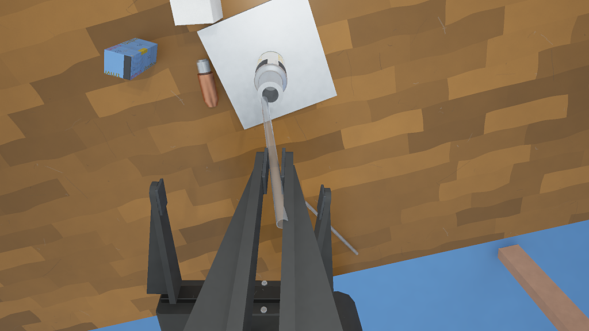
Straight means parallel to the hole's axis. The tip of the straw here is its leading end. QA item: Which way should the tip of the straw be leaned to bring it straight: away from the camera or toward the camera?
The tip should be leaned 3° away from the camera.
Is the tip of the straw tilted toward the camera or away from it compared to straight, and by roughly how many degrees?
Toward the camera, 3°
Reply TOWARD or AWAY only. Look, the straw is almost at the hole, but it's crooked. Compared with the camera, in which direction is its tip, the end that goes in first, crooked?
TOWARD
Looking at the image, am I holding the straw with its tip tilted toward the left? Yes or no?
Yes
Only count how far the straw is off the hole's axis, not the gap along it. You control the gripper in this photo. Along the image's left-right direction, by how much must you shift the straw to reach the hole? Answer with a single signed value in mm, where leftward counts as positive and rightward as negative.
-4.2 mm
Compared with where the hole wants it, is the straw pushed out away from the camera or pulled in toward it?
Pushed out
